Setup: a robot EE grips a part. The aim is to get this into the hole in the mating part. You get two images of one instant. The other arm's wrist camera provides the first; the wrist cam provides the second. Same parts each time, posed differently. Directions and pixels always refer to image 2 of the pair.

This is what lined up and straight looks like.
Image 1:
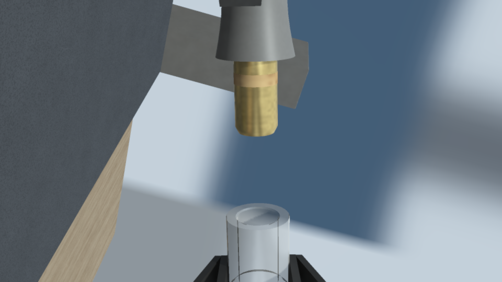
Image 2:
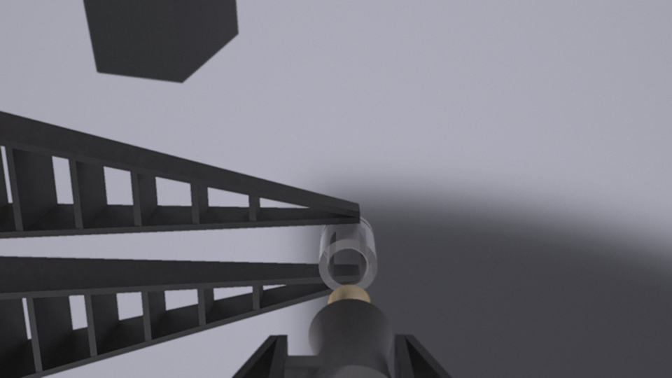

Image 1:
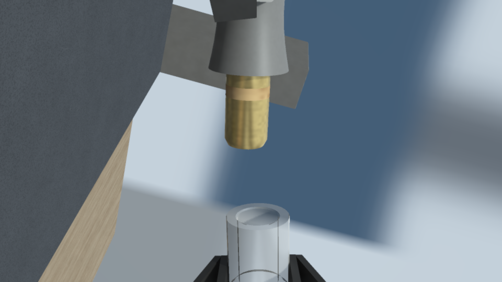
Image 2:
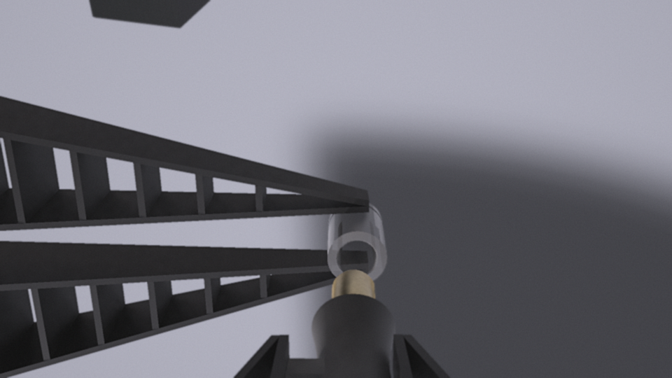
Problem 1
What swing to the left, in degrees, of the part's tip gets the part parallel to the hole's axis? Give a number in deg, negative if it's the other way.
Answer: 1
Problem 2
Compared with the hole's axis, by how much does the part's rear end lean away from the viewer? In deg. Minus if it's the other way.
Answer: 3
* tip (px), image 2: (353, 285)
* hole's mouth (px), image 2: (357, 258)
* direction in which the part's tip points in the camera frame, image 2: [0.02, -0.41, 0.91]
